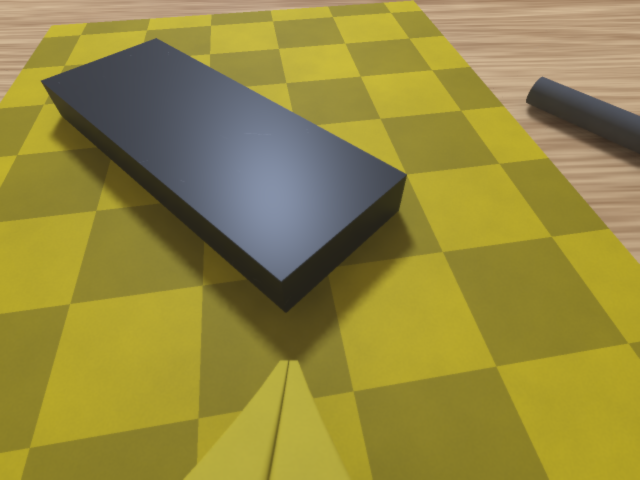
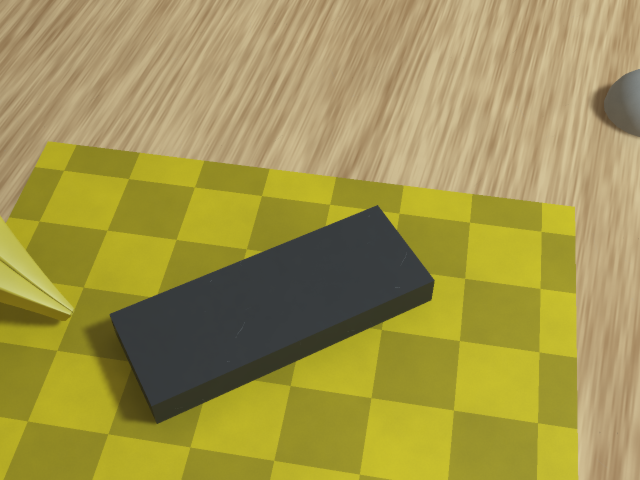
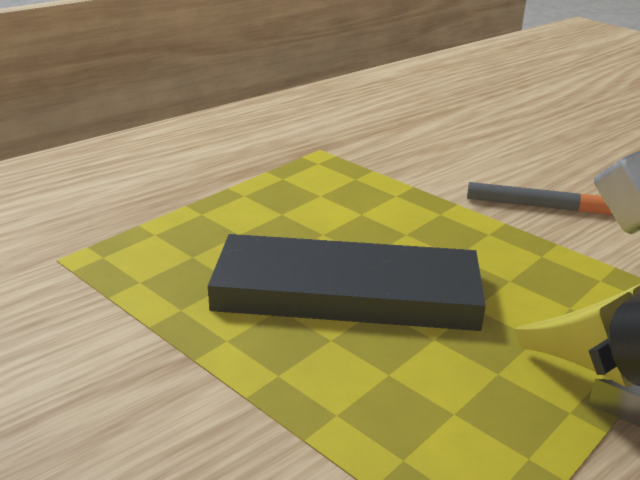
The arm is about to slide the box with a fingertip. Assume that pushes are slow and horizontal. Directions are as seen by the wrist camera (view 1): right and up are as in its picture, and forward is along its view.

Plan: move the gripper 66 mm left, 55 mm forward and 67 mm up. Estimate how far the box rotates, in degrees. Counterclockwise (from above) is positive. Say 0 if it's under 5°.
0

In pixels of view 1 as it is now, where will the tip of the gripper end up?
(155, 185)
